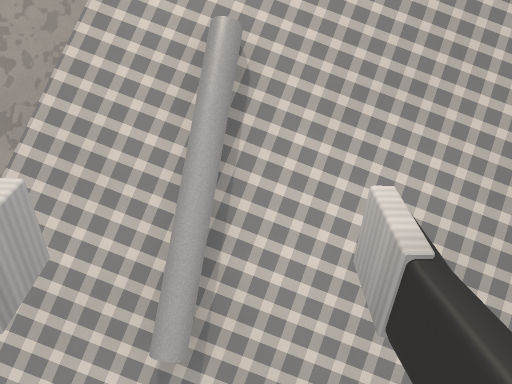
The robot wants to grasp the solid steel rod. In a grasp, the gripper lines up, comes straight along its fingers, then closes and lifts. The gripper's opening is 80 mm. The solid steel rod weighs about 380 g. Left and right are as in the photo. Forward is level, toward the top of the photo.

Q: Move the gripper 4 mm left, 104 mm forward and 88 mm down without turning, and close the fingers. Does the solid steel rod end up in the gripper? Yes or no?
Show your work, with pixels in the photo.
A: Open fingertips: (135, 24) and (294, 29)
Their height above the table: 30 mm
Way in: clear.
Between the pads: nothing. They close 6 mm short of it.
Answer: No
